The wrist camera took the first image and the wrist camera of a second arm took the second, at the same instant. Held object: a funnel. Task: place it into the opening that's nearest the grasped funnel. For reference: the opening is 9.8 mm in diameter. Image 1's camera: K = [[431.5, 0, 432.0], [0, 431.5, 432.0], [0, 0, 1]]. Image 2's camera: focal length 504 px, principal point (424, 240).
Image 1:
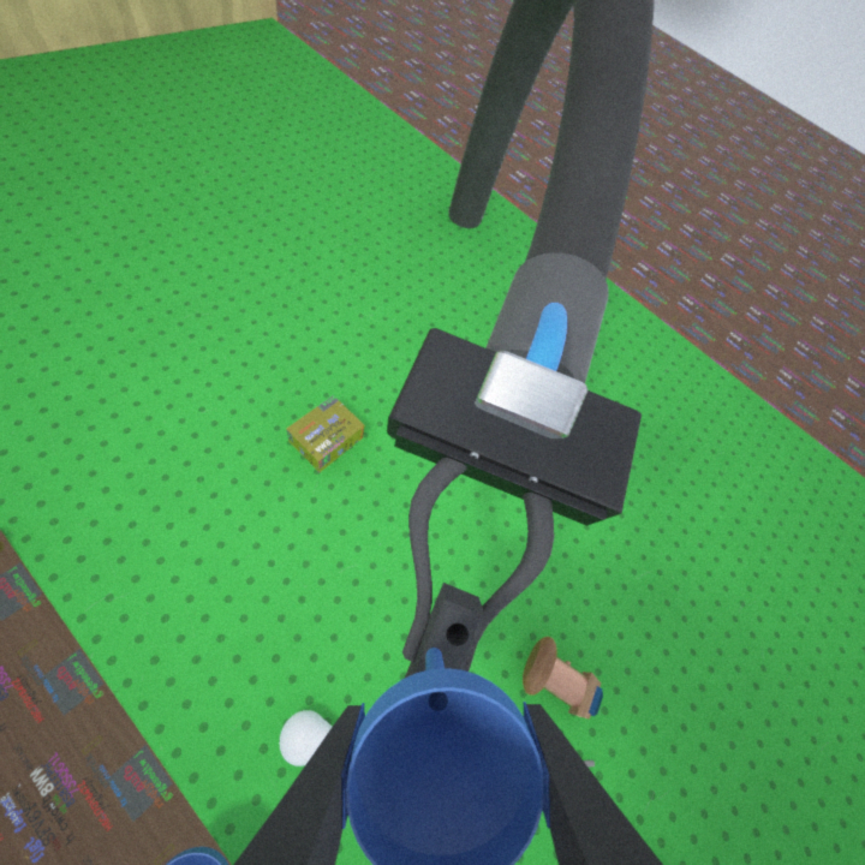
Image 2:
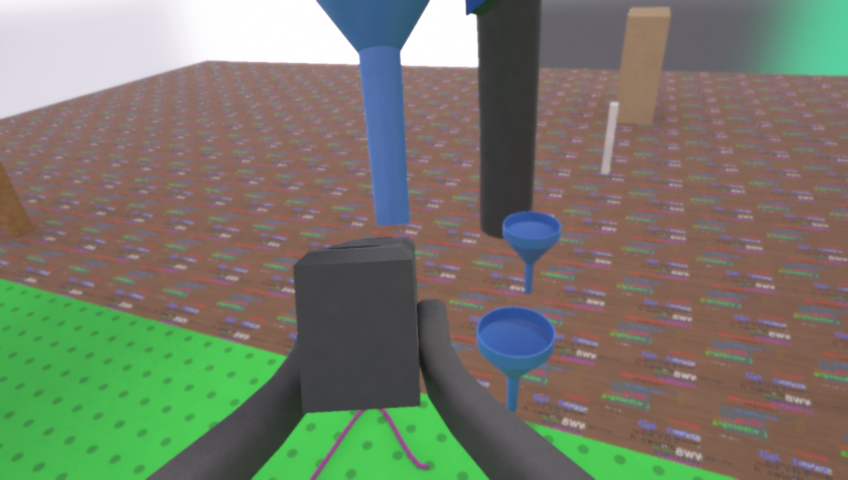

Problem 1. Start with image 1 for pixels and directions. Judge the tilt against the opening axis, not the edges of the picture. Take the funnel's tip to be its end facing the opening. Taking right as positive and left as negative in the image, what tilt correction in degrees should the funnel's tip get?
2°

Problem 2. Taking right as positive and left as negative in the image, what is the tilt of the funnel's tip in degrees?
-2°

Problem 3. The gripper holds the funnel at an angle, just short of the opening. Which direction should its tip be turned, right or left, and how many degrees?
Right, 2 degrees

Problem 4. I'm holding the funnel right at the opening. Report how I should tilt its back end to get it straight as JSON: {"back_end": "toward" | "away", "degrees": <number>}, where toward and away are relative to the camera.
{"back_end": "away", "degrees": 2}

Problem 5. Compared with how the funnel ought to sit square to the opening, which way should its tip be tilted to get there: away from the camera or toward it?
Toward it

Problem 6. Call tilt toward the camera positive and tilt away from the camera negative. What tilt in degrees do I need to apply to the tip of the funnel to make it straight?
+2°

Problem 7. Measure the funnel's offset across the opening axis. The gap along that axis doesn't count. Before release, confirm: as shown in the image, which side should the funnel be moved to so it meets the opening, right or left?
Right

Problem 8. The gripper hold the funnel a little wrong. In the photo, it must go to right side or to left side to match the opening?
Right side

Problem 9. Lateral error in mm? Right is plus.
-10.7 mm

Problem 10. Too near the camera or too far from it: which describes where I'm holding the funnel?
Too far from it.
